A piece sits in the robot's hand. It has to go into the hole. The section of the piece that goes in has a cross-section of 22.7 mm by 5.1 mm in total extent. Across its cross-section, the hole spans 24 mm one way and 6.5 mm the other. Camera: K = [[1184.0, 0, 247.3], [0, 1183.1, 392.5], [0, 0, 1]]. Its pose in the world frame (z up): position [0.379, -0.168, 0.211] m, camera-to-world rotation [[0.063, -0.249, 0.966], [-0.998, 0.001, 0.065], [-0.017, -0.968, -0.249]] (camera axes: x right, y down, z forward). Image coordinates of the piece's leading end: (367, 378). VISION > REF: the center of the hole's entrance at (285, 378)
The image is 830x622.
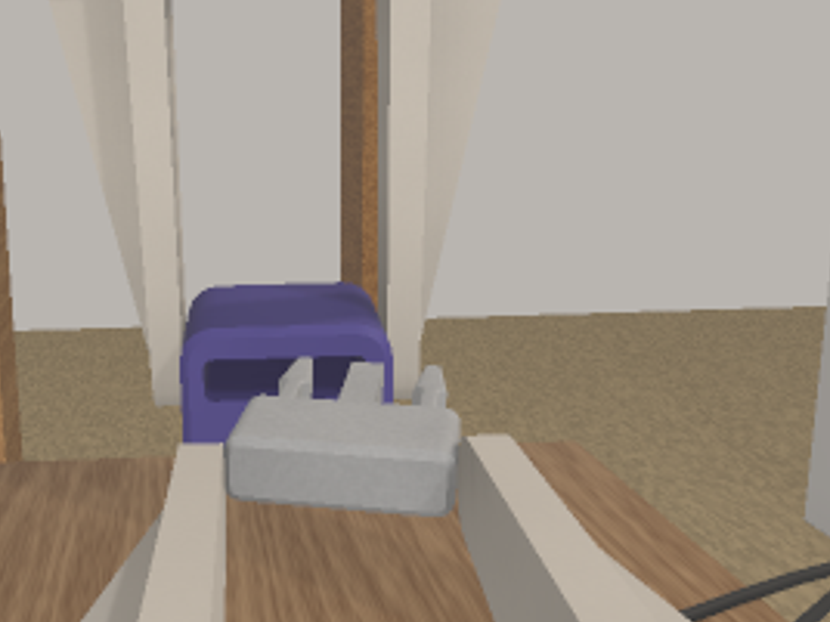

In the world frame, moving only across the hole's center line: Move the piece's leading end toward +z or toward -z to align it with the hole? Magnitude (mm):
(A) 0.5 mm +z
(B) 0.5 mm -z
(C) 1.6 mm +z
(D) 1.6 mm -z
D
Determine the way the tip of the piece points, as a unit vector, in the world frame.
[0.99, -0.13, 0.07]
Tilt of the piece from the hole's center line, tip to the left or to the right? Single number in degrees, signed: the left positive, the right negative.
-11
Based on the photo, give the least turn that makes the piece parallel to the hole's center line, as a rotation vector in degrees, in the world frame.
[-1, 0, 11]
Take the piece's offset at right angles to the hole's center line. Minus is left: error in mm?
11.7 mm
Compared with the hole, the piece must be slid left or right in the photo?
Left
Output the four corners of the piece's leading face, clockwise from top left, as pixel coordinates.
(297, 357), (441, 366), (439, 400), (296, 391)
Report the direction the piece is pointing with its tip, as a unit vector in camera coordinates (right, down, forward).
[0.19, -0.32, 0.93]
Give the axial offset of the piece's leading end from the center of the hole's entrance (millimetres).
5.6
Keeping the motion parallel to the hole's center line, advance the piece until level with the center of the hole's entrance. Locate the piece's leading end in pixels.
(364, 367)
